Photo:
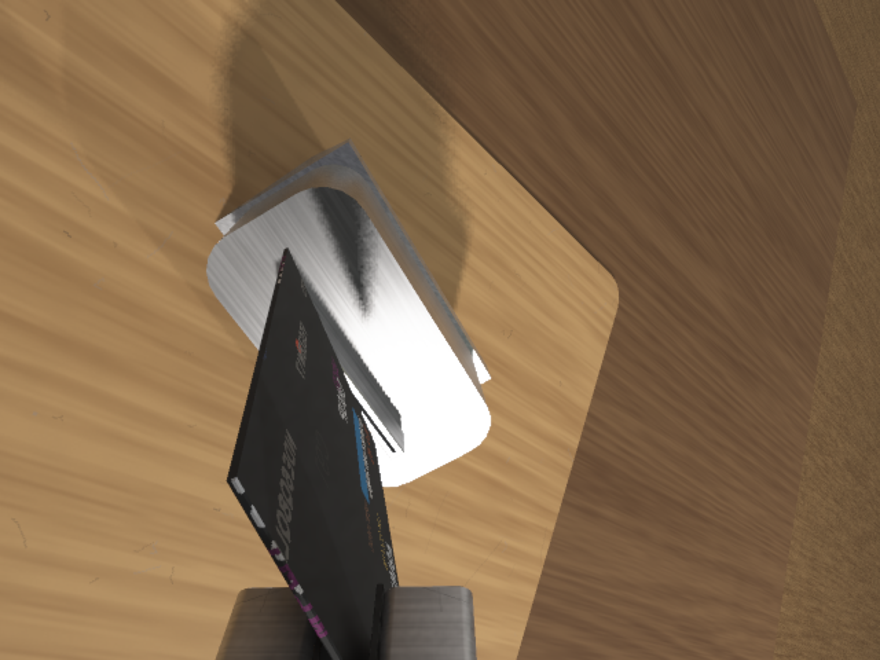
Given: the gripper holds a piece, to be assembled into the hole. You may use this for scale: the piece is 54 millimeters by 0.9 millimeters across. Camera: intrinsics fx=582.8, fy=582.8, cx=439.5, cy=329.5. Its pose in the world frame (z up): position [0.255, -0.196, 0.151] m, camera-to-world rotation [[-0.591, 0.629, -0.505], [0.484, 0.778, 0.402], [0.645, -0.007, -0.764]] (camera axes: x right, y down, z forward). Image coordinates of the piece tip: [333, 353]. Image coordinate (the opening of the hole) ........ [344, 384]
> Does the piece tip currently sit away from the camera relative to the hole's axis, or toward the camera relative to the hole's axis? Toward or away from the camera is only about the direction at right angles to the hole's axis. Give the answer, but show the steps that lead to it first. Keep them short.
Tip at [333, 353], hole at [344, 384]
Gap along the axis ≈ 16.7 mm
Pushed straight in, it lands at [338, 324]
Its miss has a component of 58.3 px toward the camera
Scale that way ≈ 3.32 px/mm
Offset = 58.3 / 3.32 = 17.6 mm
Final answer: toward
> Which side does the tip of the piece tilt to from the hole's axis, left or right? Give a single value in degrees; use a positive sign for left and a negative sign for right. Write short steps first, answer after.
Tip at [333, 353]
50 mm back along its center line: [340, 476]
If it were straight, that would be at [308, 496]
The difference has a component of 28.8 px right
At about 6.43 px/mm, that's 28.8 / 6.43 = 4.5 mm
Its rear end leans asin(4.5 / 50) = 5° that way, so its tip points left
Final answer: 5
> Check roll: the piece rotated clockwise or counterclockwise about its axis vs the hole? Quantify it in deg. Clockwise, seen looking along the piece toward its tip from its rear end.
clockwise, 11°
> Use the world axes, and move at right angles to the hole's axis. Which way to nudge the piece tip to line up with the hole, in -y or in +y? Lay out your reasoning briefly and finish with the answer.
Move right ≈ 3.8 mm, along [-0.57, 0.65, 0.51]
Move away from the camera ≈ 17.6 mm, along [0.48, 0.76, -0.43]
y: 3.8 × 0.65 + 17.6 × 0.76 = 15.8 mm
Final answer: +y
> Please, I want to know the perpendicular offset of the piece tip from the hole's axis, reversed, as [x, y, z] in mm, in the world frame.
[6.3, 15.8, -5.7]
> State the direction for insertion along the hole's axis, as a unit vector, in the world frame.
[-0.67, 0.00, -0.75]
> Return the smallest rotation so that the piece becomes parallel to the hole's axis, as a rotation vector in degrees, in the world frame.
[0, 7, 0]
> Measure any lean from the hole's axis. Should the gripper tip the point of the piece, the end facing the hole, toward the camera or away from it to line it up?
Toward the camera
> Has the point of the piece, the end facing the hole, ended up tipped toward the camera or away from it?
Away from it
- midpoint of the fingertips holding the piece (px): [358, 619]
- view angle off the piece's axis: 23°
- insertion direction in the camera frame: [-0.09, -0.41, 0.91]
